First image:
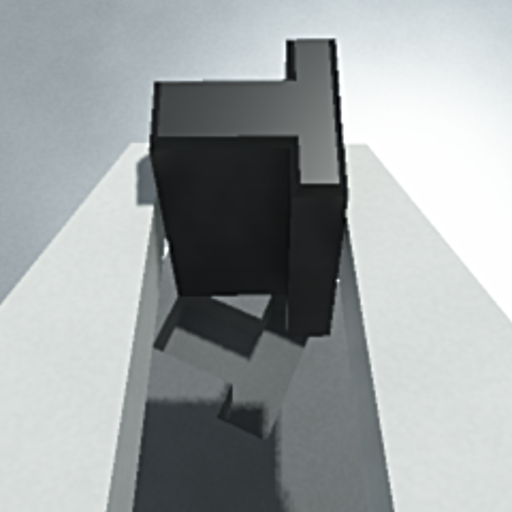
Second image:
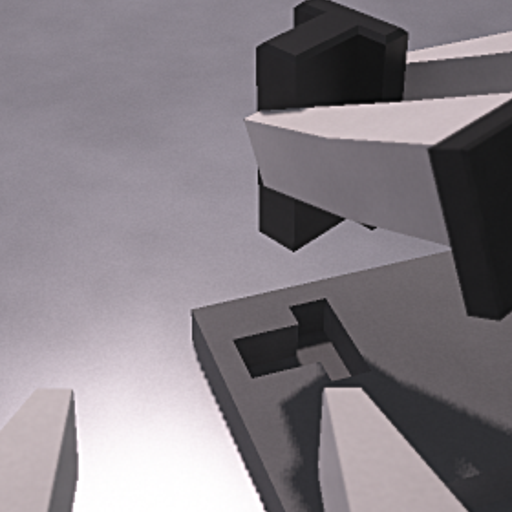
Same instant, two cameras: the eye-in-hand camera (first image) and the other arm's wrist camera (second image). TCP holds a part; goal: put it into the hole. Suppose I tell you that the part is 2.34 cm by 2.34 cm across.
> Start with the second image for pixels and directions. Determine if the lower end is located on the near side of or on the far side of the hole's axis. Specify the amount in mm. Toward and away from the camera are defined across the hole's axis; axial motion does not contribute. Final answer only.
3.4 mm to the far side
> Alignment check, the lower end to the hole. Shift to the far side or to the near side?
near side
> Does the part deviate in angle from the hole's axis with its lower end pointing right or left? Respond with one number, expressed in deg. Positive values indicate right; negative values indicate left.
2
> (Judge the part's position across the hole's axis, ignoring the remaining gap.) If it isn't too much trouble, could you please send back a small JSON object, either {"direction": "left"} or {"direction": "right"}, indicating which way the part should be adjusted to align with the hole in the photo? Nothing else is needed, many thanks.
{"direction": "left"}
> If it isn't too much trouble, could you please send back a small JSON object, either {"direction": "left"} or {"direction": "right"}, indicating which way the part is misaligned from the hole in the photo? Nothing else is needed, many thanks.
{"direction": "right"}
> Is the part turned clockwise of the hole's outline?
No.
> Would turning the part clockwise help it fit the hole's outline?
Yes.
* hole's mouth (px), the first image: (230, 343)
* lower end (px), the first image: (252, 268)
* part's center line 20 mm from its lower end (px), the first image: (250, 207)
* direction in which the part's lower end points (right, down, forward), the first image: [0.01, 0.63, 0.78]
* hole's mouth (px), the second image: (295, 345)
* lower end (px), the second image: (314, 222)
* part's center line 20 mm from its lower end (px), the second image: (316, 142)
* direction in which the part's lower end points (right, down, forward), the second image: [0.05, 0.77, 0.64]
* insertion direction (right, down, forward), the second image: [0.02, 0.76, 0.64]
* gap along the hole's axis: 34.0 mm
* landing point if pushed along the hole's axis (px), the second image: (307, 336)
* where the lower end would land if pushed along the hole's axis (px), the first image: (252, 341)
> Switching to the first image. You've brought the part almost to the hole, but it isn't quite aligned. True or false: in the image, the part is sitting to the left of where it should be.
False
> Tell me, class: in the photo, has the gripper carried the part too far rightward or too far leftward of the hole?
It has carried it too far rightward.
